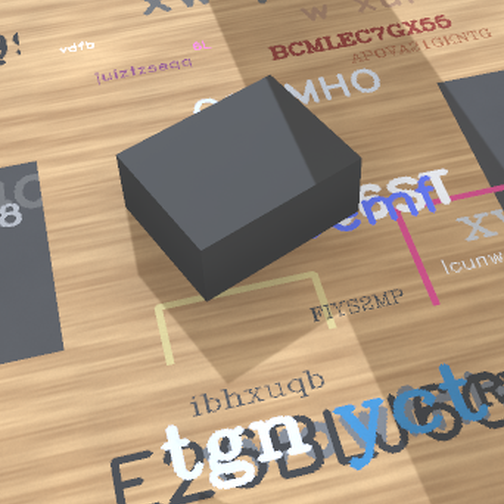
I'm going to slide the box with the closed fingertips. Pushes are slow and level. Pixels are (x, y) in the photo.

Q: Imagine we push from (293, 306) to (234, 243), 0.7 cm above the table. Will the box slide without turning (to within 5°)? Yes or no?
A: No
